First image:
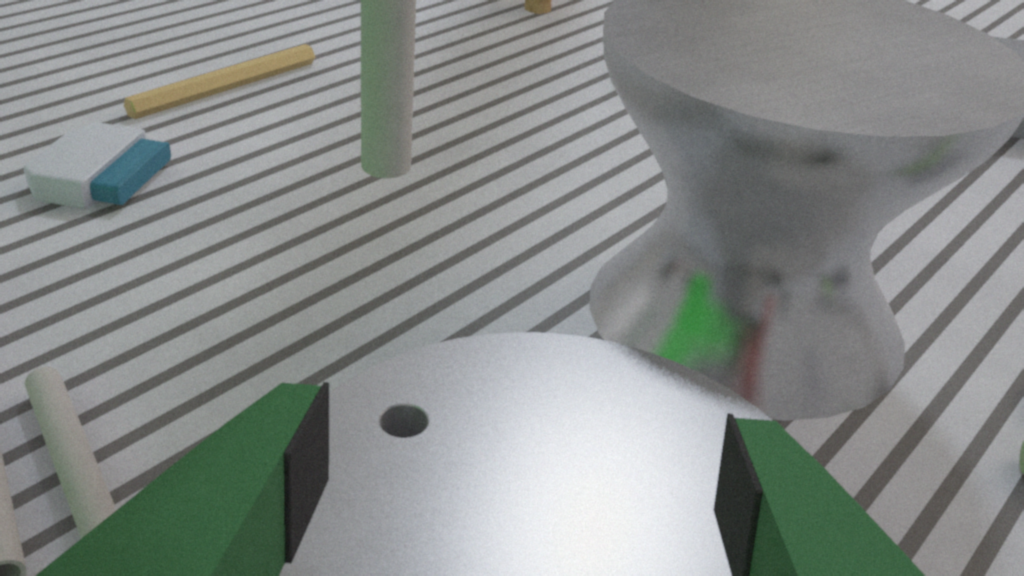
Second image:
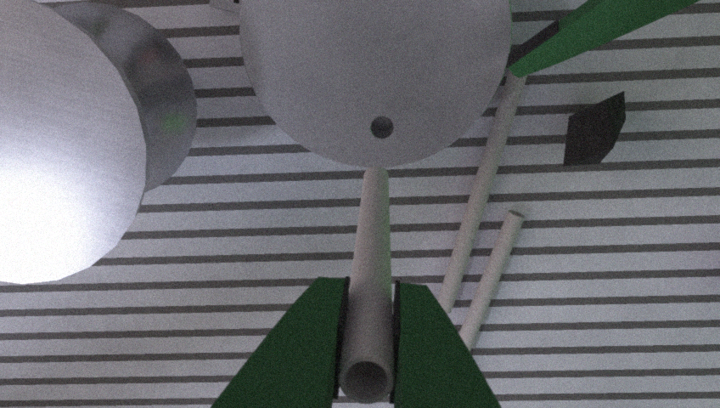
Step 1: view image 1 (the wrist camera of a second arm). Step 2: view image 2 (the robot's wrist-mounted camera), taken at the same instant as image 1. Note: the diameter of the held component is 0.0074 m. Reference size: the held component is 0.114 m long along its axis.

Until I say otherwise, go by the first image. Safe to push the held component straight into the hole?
Not yet. Tilt the held component's rear end 2 deg further from the camera, pivoting on its tip. Shift the held component 3 mm to the right and 5 mm nearer to the camera. Then guide it straight in.
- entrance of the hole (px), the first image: (404, 420)
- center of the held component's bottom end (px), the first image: (386, 165)
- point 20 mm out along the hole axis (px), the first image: (404, 327)
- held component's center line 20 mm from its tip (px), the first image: (387, 37)
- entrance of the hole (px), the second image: (382, 127)
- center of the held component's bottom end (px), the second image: (376, 177)
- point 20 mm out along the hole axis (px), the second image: (381, 139)
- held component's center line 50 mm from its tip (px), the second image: (373, 229)
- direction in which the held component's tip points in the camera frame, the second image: [0.03, -0.27, 0.96]
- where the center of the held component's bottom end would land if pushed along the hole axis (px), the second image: (379, 142)
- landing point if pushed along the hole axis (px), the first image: (387, 401)
